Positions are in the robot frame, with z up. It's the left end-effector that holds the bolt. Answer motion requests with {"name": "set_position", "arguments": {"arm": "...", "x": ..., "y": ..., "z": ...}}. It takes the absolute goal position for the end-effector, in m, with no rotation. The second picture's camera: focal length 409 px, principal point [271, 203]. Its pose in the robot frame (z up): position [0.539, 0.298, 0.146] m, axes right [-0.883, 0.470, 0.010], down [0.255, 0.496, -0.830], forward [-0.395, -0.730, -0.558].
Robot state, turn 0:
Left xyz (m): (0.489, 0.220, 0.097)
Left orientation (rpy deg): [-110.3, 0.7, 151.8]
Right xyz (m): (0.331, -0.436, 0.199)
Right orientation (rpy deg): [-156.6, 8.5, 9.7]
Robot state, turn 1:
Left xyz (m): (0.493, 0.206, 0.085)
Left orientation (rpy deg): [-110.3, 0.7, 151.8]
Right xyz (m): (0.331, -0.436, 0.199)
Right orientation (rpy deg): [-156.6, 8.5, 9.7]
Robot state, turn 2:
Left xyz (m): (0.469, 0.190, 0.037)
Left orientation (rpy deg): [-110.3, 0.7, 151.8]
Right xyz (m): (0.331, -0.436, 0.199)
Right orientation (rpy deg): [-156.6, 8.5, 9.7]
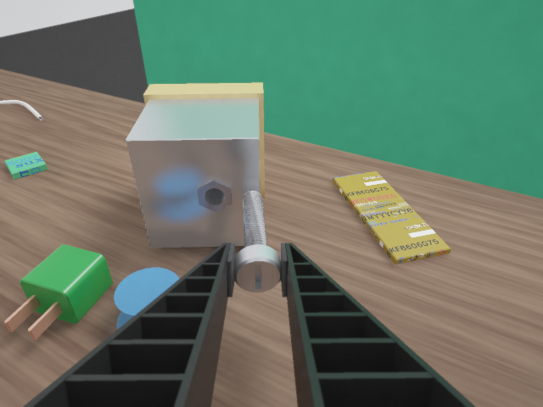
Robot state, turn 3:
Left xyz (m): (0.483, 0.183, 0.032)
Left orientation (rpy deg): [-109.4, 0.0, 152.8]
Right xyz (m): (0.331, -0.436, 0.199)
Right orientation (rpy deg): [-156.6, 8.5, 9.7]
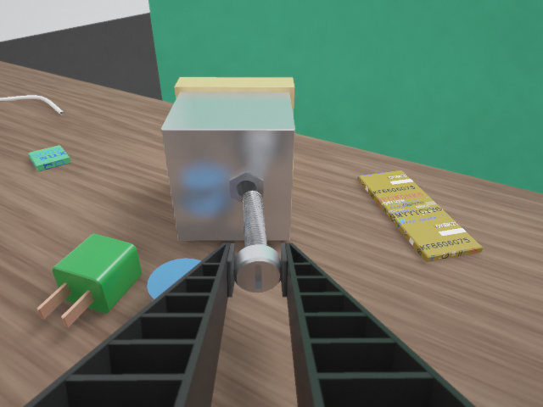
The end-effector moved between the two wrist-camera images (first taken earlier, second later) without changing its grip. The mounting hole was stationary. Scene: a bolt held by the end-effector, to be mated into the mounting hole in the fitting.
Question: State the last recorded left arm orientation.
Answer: [-109.4, 0.0, 152.8]
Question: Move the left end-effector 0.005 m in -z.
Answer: {"name": "set_position", "arguments": {"arm": "left", "x": 0.483, "y": 0.183, "z": 0.027}}
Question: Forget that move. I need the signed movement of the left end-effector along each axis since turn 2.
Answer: (0.014, -0.007, -0.005)
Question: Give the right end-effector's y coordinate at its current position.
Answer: -0.436
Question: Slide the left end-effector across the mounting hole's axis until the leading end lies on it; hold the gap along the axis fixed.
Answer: {"name": "set_position", "arguments": {"arm": "left", "x": 0.486, "y": 0.182, "z": 0.036}}
